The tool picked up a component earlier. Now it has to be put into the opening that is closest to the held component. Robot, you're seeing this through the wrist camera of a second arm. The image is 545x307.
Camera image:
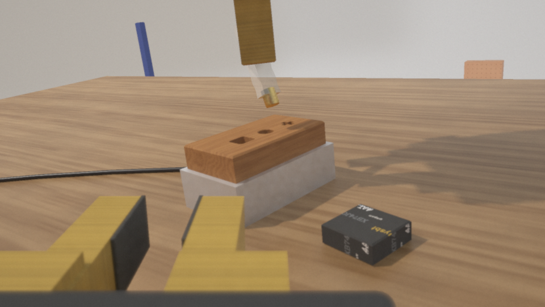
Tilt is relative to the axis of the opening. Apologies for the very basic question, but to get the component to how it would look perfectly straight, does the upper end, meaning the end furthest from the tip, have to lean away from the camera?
No
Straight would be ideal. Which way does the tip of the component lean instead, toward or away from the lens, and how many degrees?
Toward the lens, 23.9°
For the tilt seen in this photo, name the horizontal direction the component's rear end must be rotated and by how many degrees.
Right, 12.9°
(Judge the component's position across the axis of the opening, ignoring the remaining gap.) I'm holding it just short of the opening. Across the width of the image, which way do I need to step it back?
To the left.
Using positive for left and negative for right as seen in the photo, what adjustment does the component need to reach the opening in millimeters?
+4.9 mm
